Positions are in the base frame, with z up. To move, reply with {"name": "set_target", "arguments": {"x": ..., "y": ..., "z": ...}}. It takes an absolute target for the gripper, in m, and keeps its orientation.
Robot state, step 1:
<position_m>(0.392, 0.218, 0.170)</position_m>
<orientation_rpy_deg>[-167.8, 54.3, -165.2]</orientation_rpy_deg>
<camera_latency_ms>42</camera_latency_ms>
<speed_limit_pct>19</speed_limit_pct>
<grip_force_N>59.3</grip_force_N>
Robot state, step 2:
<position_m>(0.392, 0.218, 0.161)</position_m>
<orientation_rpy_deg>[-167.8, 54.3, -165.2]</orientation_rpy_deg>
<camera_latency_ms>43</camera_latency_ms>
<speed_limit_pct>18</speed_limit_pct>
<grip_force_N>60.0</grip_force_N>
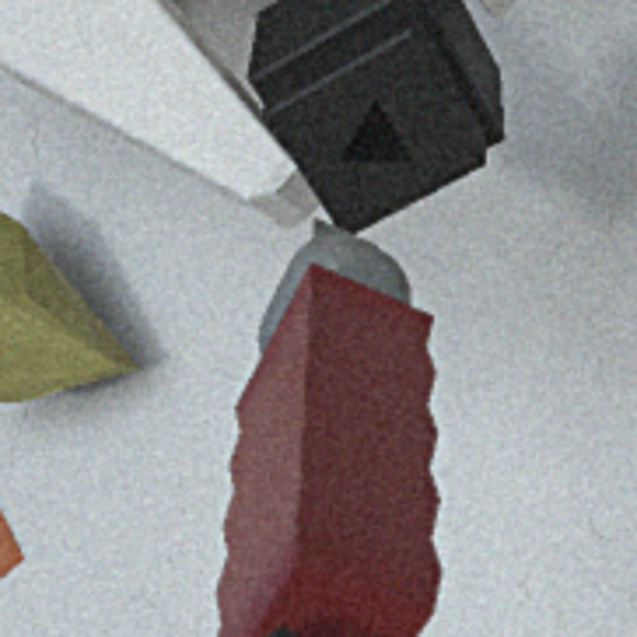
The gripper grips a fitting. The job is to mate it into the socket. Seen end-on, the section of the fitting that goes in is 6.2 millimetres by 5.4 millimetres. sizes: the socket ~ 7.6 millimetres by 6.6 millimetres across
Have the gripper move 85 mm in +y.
{"name": "set_target", "arguments": {"x": 0.392, "y": 0.303, "z": 0.161}}
